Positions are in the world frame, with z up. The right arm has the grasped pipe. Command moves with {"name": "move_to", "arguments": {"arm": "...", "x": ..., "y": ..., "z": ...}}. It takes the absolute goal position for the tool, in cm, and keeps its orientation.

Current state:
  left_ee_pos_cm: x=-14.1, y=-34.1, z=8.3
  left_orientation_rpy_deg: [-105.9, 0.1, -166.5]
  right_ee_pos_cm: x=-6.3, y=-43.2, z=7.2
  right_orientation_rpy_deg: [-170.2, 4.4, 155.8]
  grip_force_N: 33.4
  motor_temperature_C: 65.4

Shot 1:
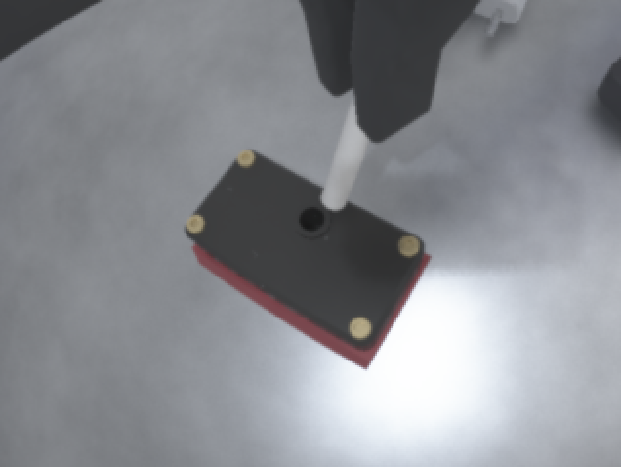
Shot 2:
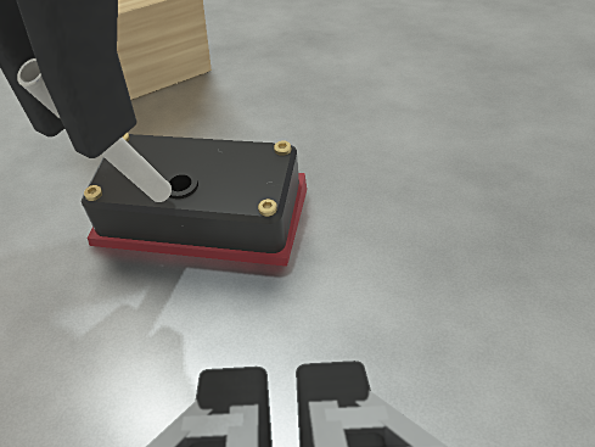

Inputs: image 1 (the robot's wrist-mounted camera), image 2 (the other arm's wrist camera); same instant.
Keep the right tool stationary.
{"name": "move_to", "arguments": {"arm": "right", "x": -6.3, "y": -43.2, "z": 7.2}}

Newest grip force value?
33.4 N
